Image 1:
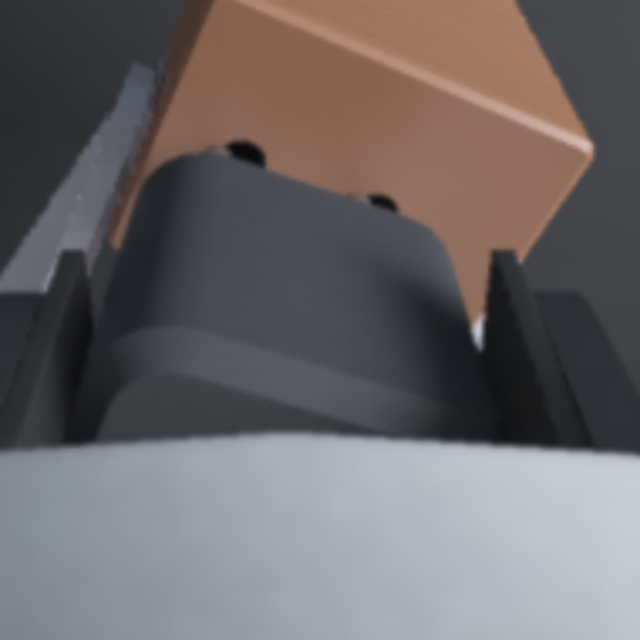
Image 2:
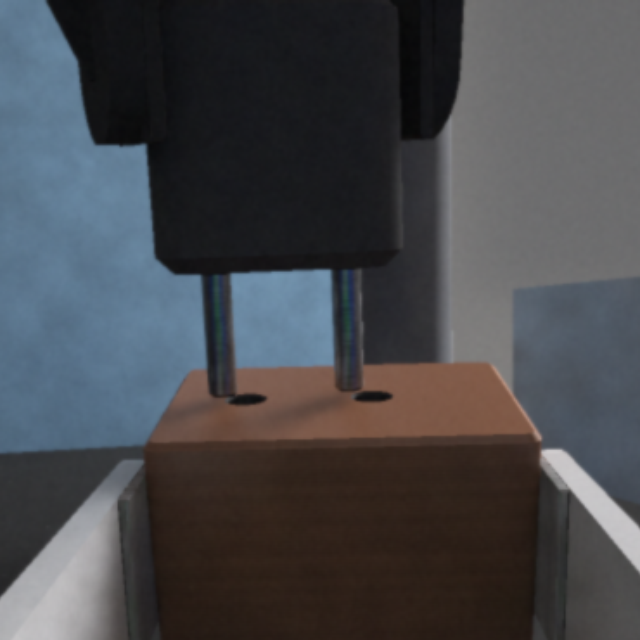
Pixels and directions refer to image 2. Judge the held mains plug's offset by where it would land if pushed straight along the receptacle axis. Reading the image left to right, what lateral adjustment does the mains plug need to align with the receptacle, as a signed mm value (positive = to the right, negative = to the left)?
+3 mm

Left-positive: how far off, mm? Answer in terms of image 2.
3 mm

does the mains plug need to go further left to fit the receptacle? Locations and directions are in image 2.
no

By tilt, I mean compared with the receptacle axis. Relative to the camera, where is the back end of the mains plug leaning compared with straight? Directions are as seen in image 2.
Away from the camera

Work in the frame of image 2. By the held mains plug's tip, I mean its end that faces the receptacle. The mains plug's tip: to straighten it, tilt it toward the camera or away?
Away, by 4.8°.

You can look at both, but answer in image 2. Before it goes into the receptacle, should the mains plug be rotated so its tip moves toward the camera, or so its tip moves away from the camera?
It should be rotated so its tip moves away from the camera.
